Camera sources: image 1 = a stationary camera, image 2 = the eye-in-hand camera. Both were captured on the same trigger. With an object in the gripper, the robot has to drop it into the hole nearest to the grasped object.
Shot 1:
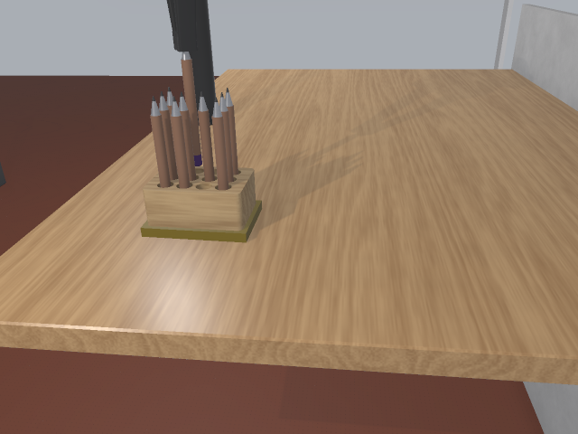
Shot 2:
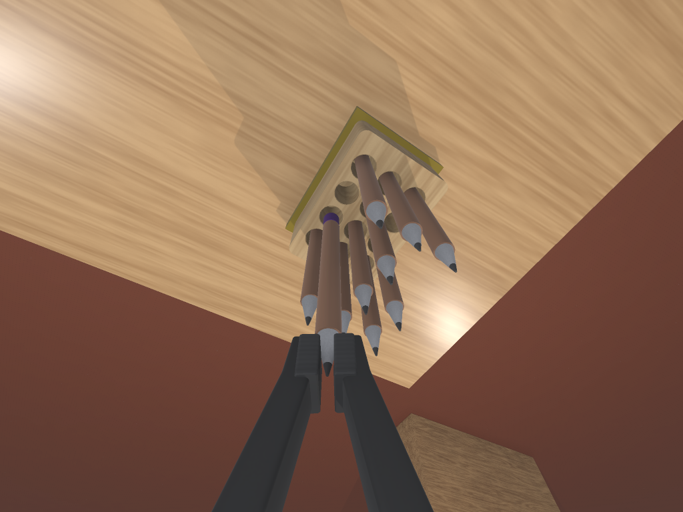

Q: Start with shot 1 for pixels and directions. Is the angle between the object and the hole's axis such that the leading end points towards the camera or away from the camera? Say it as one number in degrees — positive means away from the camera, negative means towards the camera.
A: 0.0
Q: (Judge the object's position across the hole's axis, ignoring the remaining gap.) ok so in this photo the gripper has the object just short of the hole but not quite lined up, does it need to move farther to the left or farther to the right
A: farther to the left
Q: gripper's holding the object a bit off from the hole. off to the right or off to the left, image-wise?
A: to the right
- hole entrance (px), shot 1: (197, 170)
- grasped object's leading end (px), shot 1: (197, 165)
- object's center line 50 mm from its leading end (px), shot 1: (193, 124)
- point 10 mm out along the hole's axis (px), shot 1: (196, 163)
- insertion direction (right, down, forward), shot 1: [0.02, 0.90, 0.45]
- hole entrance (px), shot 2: (331, 217)
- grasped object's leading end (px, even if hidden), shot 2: (331, 219)
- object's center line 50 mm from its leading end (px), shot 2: (330, 252)
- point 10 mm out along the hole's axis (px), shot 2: (331, 222)
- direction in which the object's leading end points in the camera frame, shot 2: [-0.02, -0.50, 0.86]
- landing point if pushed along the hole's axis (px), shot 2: (331, 215)
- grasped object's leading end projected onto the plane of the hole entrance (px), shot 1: (198, 170)
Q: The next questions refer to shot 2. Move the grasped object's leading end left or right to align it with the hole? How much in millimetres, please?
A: 0.0 mm
